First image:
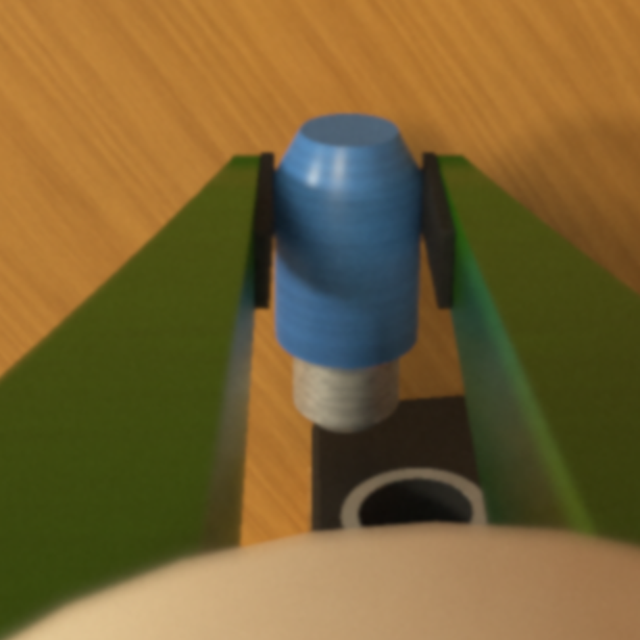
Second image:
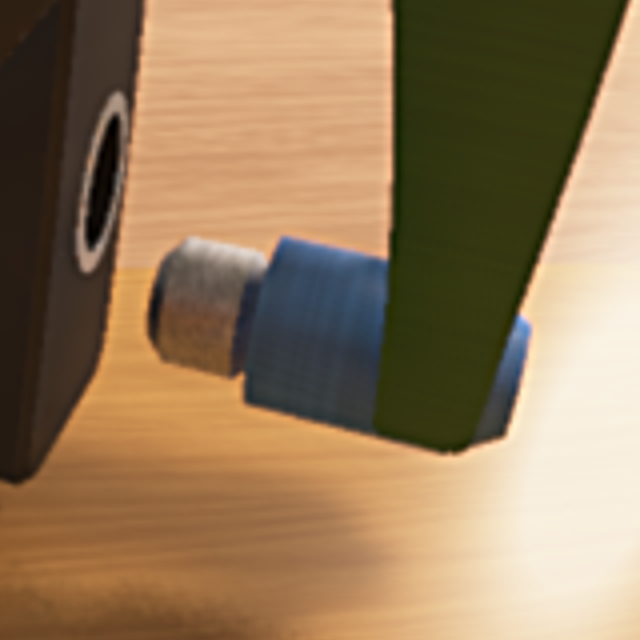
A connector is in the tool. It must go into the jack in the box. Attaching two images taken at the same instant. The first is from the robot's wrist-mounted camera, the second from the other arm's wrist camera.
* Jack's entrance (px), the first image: (415, 512)
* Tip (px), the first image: (345, 411)
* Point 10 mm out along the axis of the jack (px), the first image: (411, 451)
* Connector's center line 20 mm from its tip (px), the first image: (347, 295)
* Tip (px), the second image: (159, 295)
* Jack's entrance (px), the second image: (103, 182)
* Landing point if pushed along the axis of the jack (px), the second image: (106, 284)
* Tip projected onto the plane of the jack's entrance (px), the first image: (349, 450)

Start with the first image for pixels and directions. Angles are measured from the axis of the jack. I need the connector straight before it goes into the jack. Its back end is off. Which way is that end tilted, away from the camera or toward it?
Toward the camera.

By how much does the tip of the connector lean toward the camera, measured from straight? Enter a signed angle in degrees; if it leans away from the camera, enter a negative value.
-2°

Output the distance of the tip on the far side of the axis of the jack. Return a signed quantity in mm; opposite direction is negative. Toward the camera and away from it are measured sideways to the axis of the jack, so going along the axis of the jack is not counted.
17

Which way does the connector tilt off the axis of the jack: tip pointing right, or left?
Left

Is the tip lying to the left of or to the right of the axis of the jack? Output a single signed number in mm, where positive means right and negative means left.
-9

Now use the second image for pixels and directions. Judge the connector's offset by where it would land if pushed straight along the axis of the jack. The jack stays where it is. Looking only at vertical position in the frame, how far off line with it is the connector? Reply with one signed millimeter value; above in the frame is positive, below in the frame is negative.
-12 mm

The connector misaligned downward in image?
Yes
